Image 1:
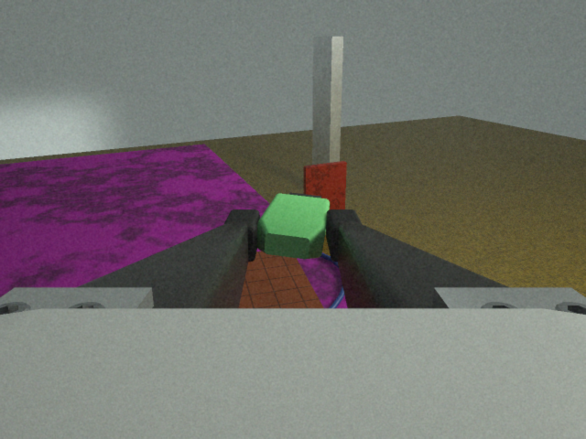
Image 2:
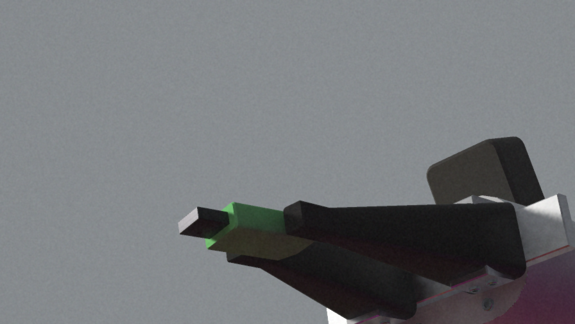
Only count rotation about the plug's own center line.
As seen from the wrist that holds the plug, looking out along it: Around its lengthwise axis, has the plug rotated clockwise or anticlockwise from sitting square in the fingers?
Clockwise
